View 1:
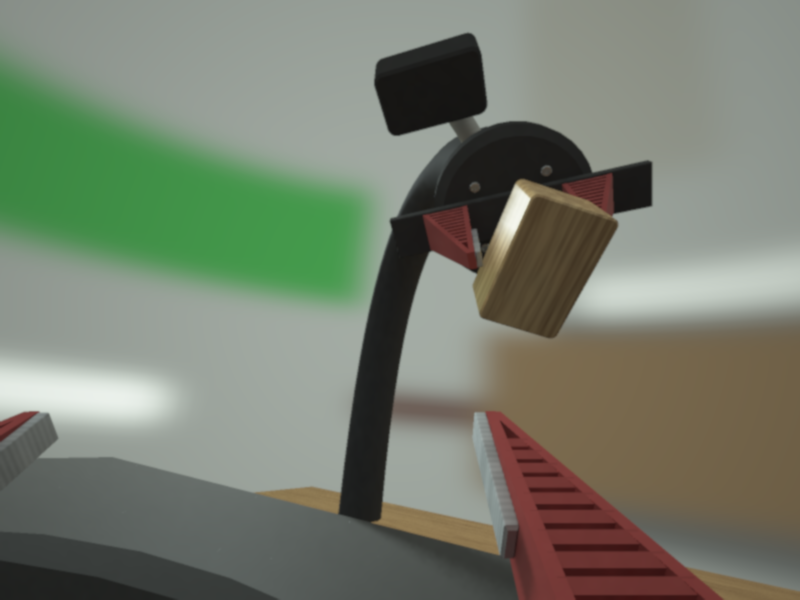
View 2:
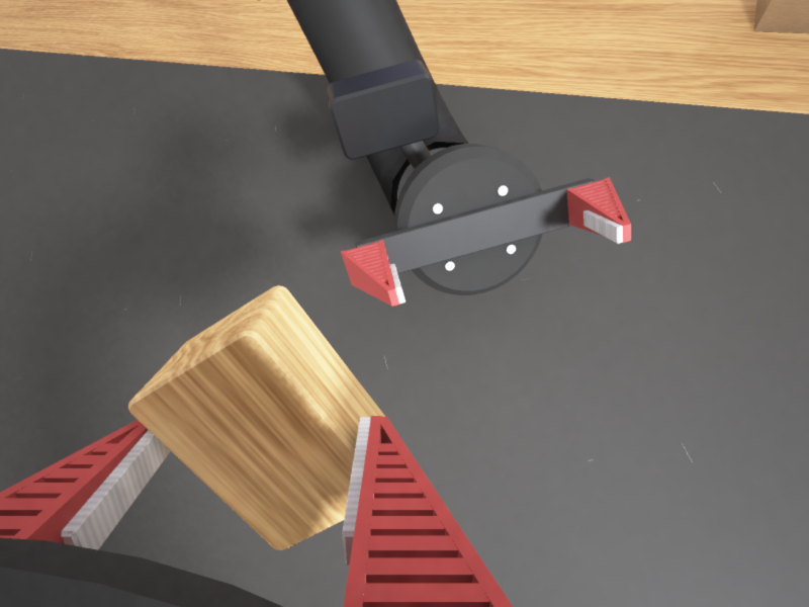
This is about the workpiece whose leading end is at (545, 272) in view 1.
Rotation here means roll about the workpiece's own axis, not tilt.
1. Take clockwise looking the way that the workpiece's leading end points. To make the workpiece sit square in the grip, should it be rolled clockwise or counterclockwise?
clockwise
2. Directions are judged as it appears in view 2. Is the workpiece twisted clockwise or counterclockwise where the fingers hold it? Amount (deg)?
counterclockwise, 31 degrees
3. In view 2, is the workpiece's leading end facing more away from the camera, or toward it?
away
